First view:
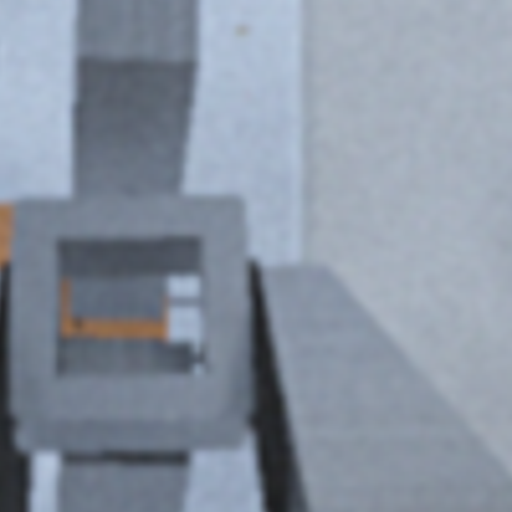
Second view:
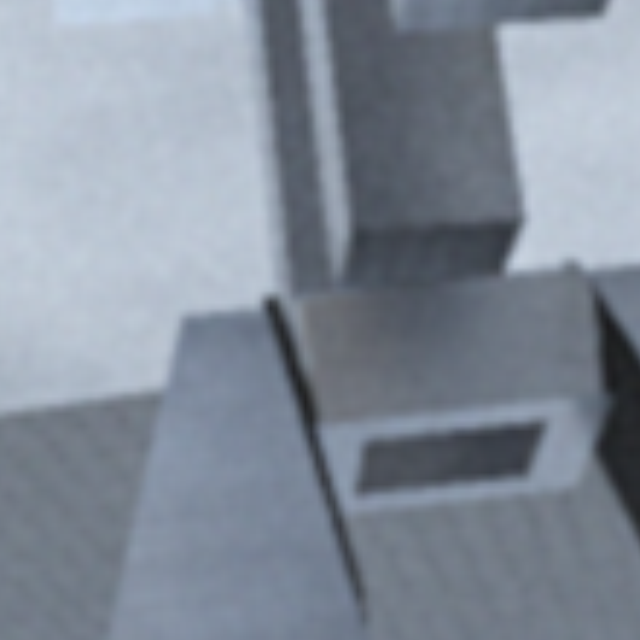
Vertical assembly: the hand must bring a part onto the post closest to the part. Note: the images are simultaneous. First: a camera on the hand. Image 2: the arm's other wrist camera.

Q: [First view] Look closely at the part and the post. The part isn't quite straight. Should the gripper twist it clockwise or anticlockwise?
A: clockwise
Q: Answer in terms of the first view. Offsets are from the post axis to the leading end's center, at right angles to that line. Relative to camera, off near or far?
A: Far
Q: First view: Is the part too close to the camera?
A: No.
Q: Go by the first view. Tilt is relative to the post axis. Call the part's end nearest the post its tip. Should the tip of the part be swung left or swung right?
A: It should be swung left.
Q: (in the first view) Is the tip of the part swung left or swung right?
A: It's swung right.
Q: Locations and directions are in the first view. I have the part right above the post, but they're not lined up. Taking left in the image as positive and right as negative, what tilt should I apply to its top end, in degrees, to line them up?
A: -2.2°
